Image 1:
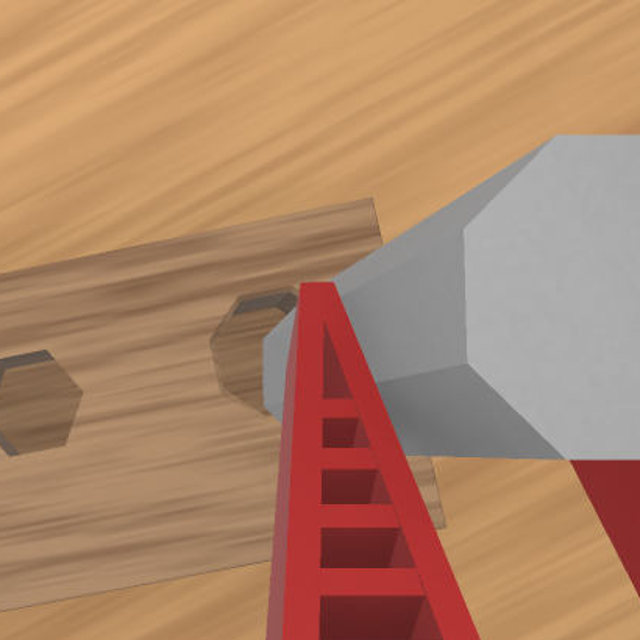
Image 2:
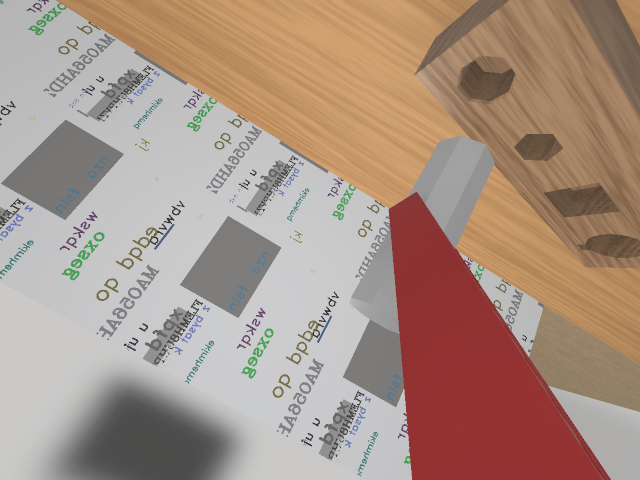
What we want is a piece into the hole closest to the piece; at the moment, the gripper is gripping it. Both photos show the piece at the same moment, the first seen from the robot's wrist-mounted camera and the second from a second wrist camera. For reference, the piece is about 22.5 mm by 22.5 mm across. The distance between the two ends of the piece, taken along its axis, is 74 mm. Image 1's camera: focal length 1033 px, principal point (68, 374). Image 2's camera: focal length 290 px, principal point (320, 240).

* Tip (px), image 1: (343, 372)
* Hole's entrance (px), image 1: (278, 353)
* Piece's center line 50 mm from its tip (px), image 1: (487, 333)
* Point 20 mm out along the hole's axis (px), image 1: (293, 342)
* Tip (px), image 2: (461, 159)
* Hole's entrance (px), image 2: (485, 81)
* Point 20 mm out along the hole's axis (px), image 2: (471, 110)
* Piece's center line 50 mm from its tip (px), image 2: (410, 258)
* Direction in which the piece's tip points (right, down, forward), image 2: [0.52, -0.79, 0.32]
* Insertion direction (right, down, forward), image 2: [0.48, -0.83, 0.28]
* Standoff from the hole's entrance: 54 mm
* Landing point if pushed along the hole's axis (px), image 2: (501, 71)
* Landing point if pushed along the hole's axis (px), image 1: (287, 393)

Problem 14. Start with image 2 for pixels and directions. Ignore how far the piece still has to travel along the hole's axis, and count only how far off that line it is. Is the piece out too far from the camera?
No

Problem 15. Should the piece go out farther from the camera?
Yes

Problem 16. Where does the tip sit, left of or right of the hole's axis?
Right

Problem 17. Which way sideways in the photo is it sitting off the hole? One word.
right

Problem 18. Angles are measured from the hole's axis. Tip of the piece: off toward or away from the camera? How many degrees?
Away, 3°

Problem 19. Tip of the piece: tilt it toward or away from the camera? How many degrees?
Toward, 3°

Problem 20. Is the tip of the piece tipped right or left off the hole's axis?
Right

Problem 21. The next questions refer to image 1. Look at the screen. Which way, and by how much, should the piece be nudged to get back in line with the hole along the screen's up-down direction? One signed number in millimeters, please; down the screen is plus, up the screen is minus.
-8 mm
